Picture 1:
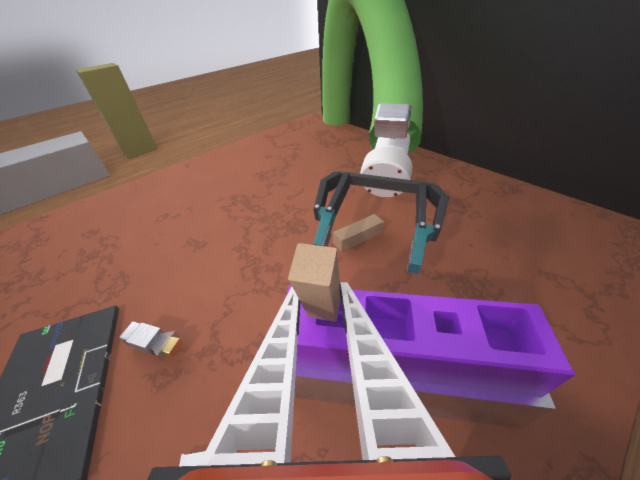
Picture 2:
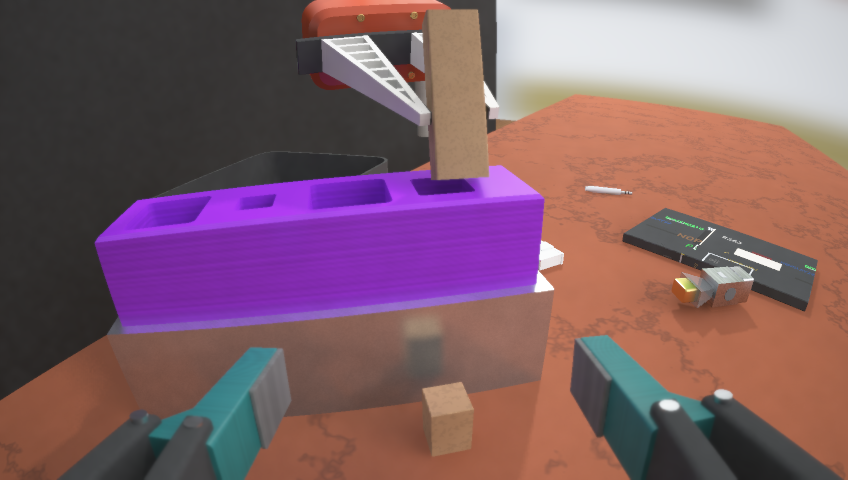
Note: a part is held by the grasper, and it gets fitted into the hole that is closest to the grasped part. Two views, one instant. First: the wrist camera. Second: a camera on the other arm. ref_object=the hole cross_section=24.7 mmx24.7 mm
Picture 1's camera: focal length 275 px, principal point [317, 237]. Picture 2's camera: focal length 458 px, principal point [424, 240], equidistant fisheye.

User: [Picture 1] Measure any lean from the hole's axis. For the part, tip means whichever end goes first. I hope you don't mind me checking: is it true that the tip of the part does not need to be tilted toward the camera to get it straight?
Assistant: No

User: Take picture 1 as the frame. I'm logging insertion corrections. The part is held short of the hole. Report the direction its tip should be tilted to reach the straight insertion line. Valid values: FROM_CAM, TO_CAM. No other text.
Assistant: TO_CAM

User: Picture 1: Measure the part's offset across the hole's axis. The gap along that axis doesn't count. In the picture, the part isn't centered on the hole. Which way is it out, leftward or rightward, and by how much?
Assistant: Leftward, 6.6 mm

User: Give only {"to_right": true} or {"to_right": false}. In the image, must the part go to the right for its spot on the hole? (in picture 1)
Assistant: {"to_right": true}

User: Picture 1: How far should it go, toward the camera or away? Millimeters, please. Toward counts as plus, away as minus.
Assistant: +4.3 mm

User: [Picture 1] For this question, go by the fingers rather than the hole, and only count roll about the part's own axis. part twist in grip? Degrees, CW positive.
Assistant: +13°

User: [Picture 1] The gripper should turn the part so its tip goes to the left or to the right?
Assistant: So the tip goes to the left.

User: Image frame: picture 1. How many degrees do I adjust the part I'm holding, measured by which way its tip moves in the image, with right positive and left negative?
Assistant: -3°

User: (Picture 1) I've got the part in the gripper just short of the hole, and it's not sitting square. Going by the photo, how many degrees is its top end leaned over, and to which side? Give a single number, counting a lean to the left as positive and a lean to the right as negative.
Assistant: 3°

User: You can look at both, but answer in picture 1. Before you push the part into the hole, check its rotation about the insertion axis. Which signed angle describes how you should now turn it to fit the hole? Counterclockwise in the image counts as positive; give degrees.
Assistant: +5°

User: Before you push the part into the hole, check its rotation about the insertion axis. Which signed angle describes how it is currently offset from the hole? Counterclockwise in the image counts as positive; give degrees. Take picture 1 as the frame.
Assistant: -5°
